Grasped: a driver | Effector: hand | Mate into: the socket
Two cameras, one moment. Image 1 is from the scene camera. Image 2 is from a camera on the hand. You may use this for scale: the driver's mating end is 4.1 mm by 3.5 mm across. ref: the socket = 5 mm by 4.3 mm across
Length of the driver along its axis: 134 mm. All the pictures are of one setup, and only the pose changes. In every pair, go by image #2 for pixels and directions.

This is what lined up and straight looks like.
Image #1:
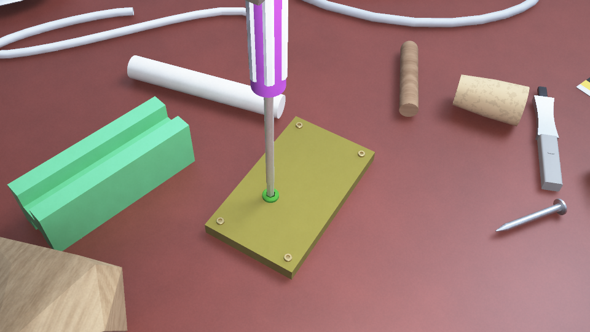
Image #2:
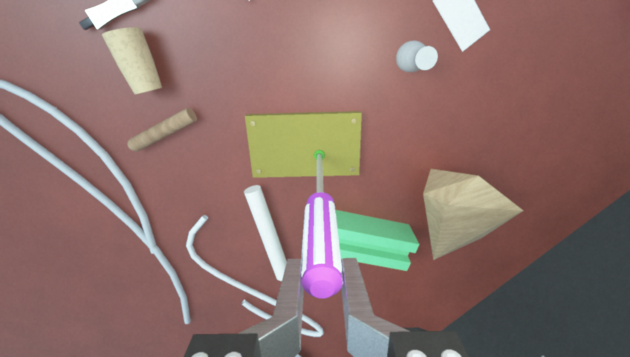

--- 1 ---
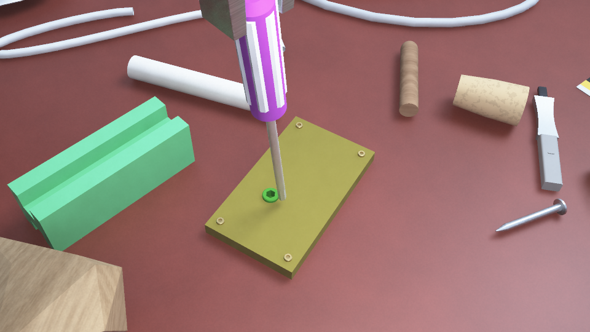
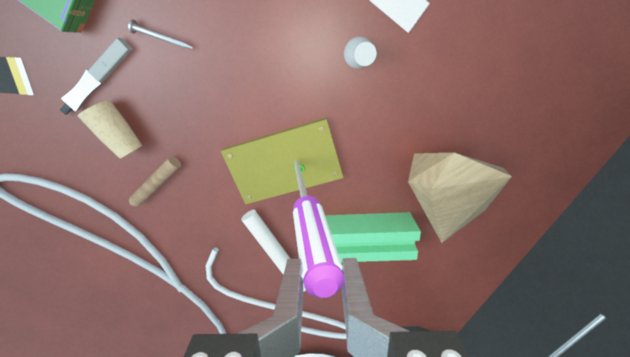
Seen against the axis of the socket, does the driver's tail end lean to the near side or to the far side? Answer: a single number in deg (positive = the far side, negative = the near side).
-4
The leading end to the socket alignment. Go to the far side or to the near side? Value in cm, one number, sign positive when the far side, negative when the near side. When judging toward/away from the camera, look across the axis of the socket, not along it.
0.63
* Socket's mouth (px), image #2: (299, 169)
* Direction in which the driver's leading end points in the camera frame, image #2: [-0.14, -0.38, 0.92]

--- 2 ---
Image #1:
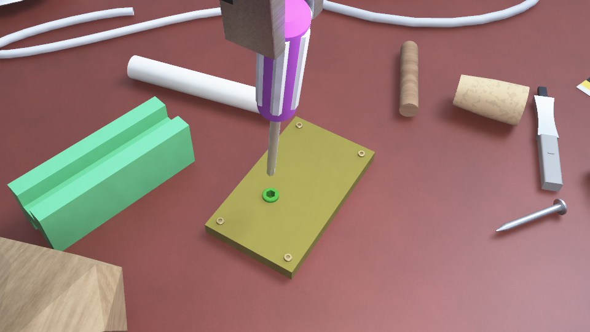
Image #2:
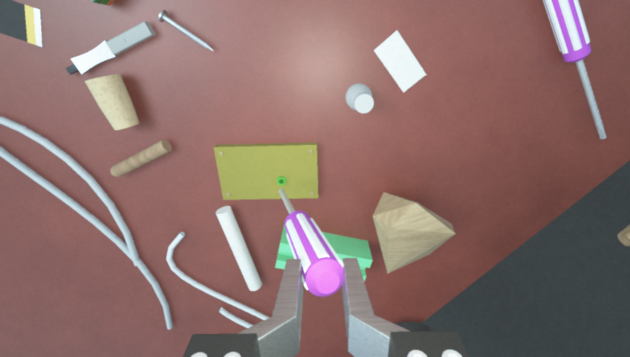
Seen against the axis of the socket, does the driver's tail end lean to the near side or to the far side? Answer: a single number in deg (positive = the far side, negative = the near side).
-16
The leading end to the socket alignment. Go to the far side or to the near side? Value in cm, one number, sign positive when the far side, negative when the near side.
0.28
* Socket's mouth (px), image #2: (281, 181)
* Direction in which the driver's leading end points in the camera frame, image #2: [-0.23, -0.20, 0.95]

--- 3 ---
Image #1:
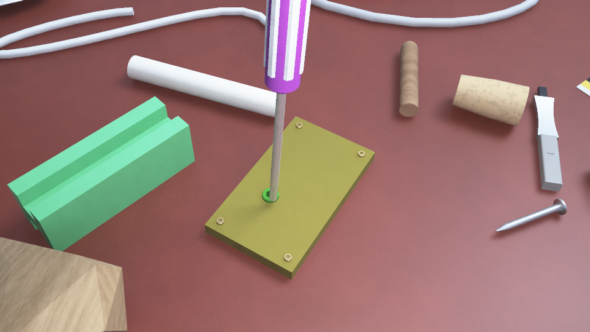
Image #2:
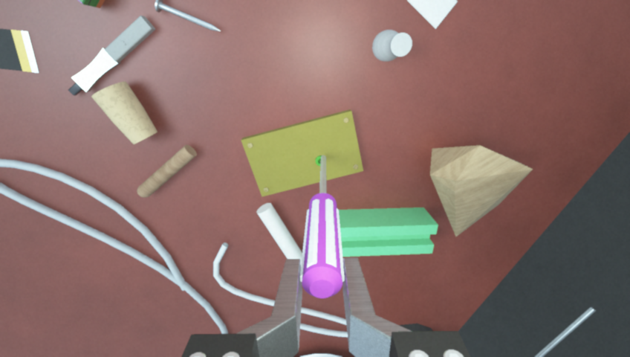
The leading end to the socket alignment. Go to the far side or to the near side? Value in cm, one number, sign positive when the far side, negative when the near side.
0.34
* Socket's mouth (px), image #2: (320, 161)
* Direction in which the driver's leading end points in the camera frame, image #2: [0.03, -0.41, 0.91]

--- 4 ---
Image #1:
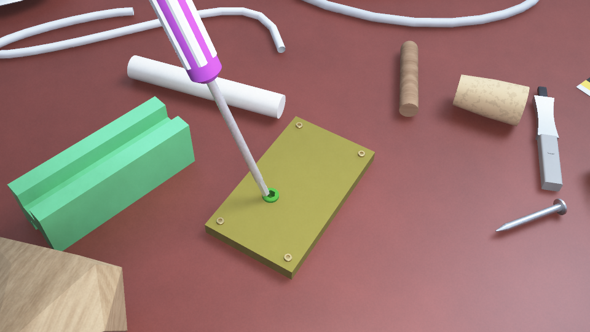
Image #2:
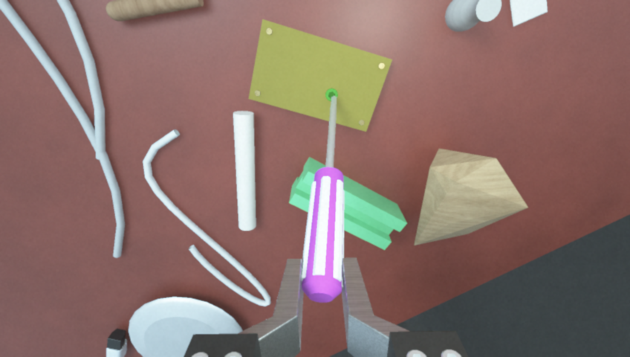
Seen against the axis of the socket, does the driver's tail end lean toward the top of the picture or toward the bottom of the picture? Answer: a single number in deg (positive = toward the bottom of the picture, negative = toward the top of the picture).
21
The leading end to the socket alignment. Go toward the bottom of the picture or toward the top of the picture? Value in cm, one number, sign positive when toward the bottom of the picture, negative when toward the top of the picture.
-0.18
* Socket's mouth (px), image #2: (331, 95)
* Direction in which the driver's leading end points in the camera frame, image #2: [0.08, -0.72, 0.69]

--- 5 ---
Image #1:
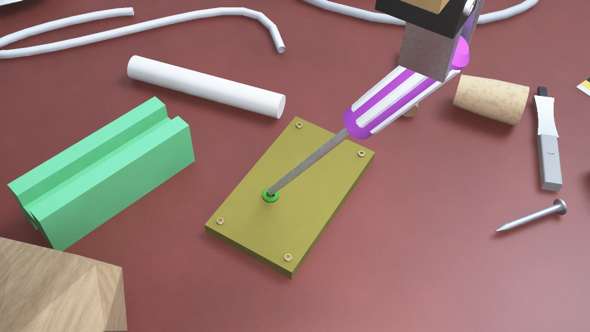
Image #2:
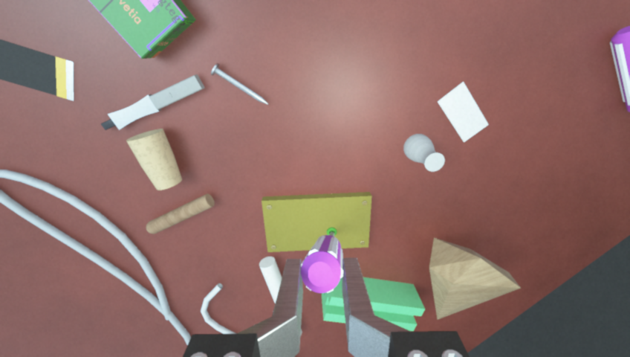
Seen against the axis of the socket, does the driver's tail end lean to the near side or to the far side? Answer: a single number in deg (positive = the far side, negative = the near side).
-31
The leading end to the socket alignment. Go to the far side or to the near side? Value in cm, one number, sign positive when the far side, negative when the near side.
0.00
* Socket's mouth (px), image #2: (331, 232)
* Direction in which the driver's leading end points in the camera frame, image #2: [0.09, 0.09, 0.99]
